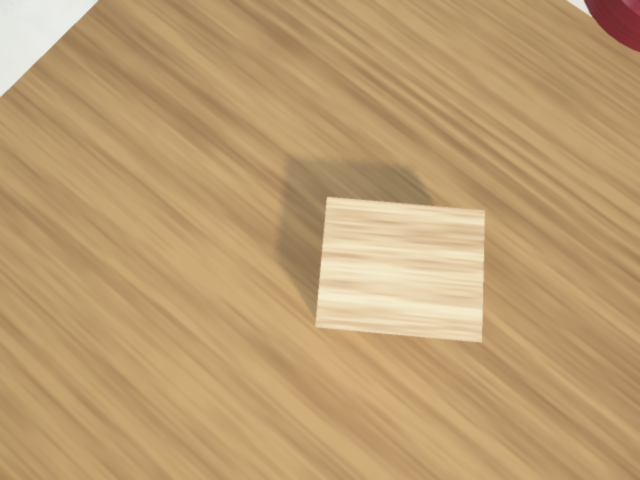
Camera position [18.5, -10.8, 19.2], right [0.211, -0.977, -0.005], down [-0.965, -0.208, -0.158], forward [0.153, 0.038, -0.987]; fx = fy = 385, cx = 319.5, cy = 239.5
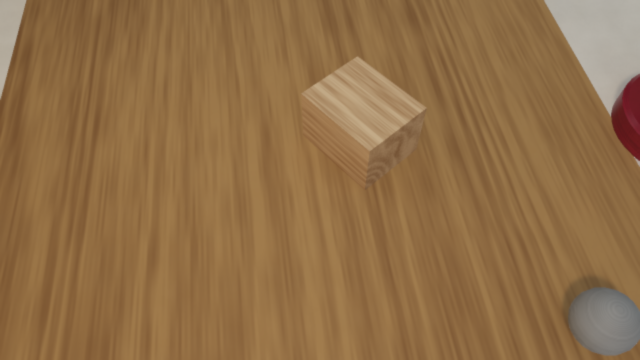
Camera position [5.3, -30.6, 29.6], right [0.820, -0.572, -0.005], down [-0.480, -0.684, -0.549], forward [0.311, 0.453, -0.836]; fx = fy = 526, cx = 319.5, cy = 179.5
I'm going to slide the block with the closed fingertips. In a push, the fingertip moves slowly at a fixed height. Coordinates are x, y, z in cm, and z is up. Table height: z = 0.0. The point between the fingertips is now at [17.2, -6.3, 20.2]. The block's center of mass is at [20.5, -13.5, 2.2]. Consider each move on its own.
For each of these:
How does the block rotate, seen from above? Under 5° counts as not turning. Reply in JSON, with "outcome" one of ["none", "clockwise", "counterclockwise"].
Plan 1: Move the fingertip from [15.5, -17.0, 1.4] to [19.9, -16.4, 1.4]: {"outcome": "counterclockwise"}
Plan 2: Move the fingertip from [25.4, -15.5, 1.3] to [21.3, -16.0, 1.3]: {"outcome": "clockwise"}
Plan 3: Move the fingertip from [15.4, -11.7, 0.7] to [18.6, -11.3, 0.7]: {"outcome": "clockwise"}
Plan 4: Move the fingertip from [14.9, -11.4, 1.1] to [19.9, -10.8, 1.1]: {"outcome": "clockwise"}
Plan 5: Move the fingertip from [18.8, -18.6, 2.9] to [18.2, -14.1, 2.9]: {"outcome": "clockwise"}
